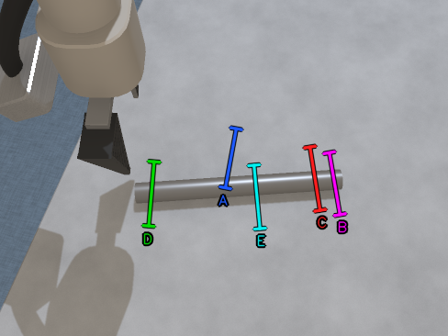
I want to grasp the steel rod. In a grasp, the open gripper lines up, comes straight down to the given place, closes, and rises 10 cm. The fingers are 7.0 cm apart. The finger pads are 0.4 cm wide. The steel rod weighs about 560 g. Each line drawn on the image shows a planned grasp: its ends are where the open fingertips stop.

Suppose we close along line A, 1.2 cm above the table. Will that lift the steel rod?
No
